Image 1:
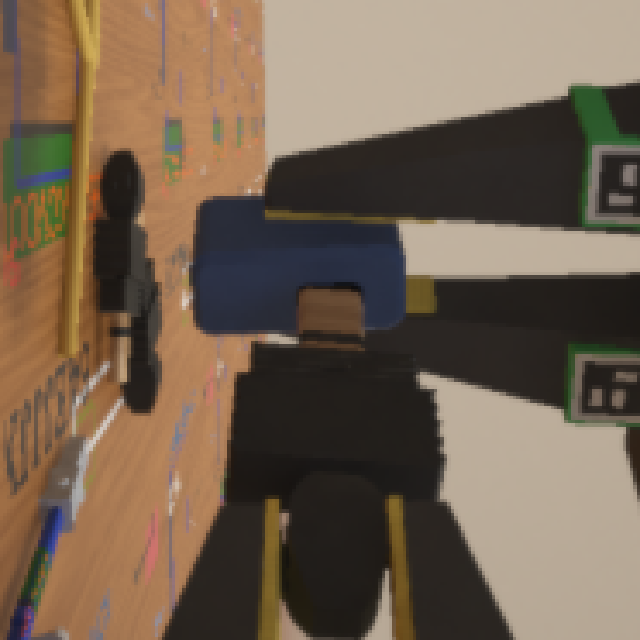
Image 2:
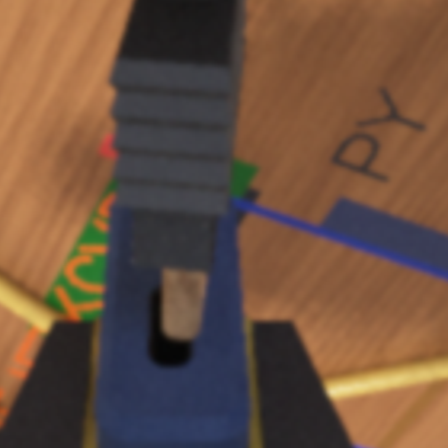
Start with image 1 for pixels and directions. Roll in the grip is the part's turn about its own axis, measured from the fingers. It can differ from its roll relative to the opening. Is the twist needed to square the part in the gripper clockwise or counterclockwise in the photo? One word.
counterclockwise
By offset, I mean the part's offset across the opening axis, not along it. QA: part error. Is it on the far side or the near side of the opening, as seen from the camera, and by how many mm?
Near side, 1.8 mm
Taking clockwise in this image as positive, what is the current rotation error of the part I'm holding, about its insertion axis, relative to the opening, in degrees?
+7.1°
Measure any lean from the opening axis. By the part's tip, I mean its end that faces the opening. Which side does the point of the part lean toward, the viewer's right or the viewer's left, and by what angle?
The viewer's right, 2.6°
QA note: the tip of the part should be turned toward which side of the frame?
Left
